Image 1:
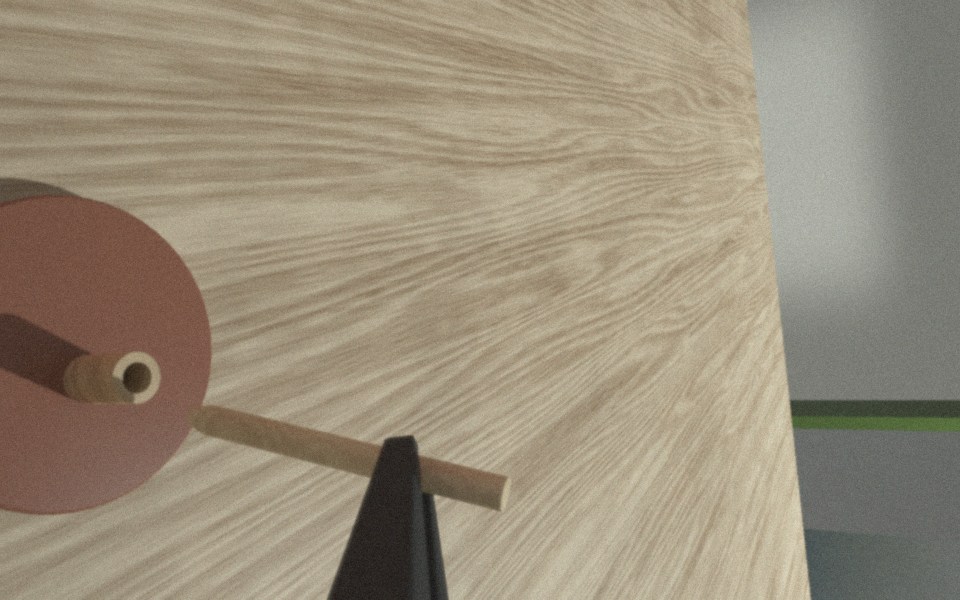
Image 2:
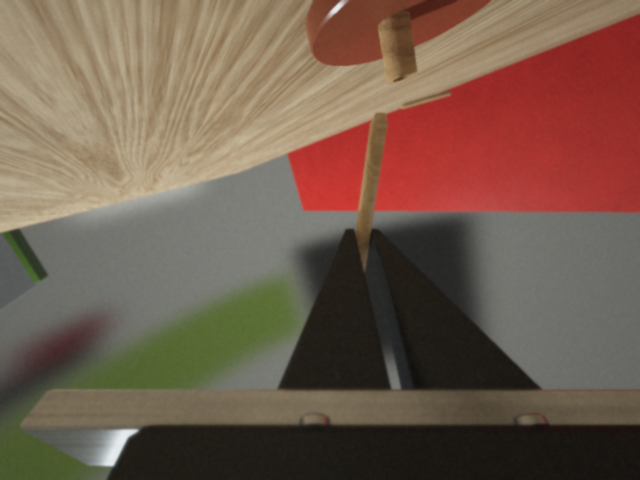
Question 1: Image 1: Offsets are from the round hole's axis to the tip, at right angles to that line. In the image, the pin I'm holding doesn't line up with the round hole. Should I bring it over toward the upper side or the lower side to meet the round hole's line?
upper
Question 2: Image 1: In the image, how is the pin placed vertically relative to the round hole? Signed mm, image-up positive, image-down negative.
-7.1 mm
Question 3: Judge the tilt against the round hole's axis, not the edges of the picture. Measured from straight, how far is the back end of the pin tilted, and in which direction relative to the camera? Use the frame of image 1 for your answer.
16.3°, away from the camera
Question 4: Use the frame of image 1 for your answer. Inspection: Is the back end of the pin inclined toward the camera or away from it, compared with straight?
The back end is inclined 16.3° away from the camera.
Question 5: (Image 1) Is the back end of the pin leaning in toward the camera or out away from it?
away
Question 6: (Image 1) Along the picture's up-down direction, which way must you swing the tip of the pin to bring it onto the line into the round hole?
Downward
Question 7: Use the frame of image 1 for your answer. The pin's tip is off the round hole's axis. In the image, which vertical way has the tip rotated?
Up
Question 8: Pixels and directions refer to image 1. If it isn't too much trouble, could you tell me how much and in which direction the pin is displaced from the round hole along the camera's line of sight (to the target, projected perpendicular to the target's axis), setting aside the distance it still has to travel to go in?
6.2 mm away from the camera
